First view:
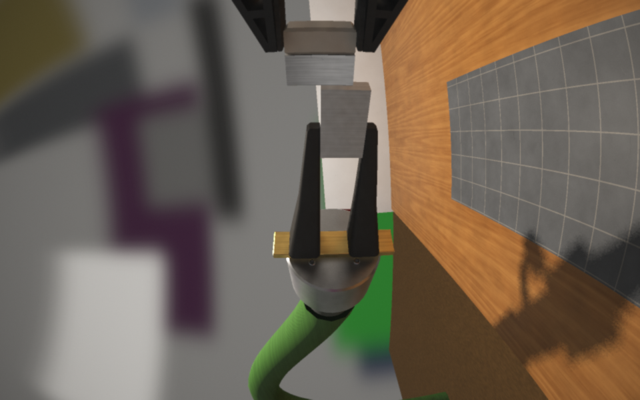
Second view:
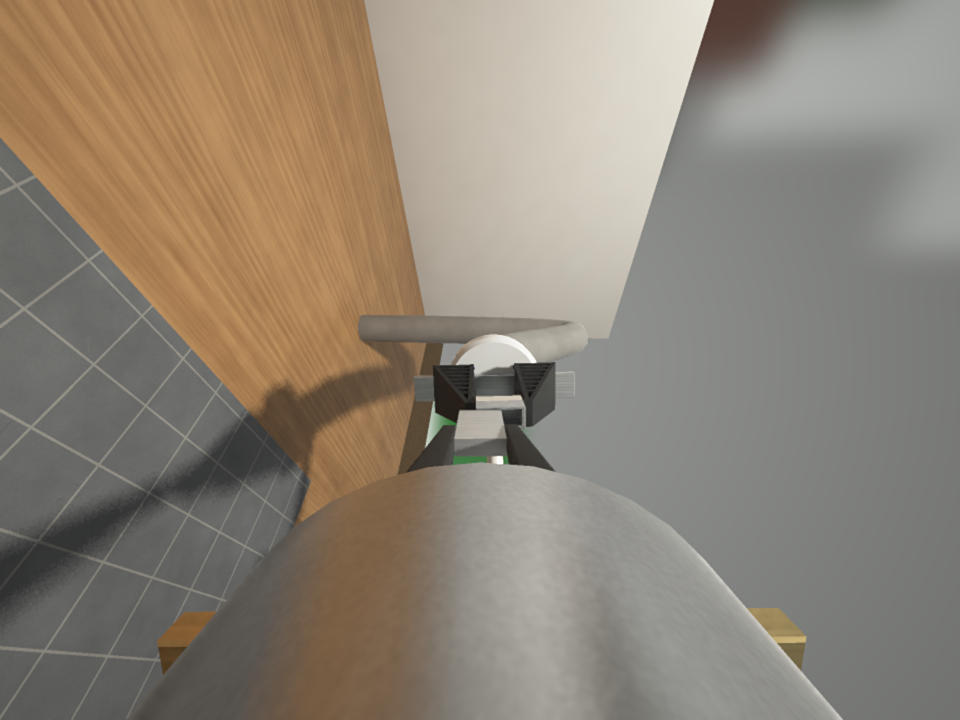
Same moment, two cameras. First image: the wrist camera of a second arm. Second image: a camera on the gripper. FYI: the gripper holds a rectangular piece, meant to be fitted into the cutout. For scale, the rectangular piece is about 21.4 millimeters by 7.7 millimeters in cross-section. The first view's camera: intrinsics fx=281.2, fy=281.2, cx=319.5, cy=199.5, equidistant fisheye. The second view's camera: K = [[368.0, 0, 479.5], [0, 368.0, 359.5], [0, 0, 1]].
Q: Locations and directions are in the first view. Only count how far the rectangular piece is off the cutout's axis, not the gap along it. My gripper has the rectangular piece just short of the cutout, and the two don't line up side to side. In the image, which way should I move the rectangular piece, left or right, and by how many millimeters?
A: Left, 10.6 mm
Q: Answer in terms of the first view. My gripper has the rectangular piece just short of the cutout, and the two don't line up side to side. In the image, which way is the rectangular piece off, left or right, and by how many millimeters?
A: Right, 10.6 mm
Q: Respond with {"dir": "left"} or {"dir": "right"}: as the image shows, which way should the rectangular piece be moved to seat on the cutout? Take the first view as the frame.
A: {"dir": "left"}
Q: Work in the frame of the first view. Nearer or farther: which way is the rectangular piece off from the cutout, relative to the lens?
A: Farther
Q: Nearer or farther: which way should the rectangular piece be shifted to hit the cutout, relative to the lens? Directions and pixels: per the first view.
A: Nearer
